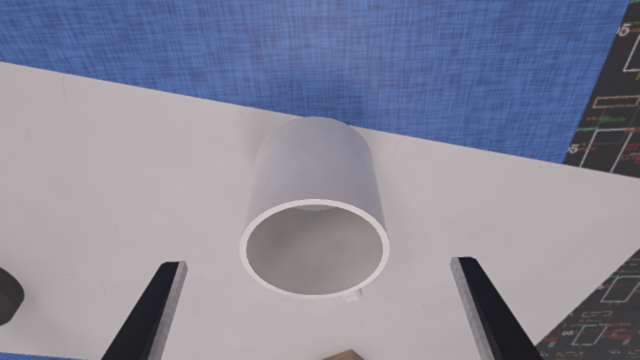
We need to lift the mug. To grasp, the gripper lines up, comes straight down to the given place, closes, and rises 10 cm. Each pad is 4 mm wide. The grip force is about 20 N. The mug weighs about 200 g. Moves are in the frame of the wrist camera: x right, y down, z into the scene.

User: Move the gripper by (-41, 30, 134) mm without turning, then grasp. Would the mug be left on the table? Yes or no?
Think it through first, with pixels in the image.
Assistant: Open fingertips: (192, 266) and (322, 264)
Their height above the table: 51 mm
Way in: a finger hits the mug at (323, 297).
Answer: Yes
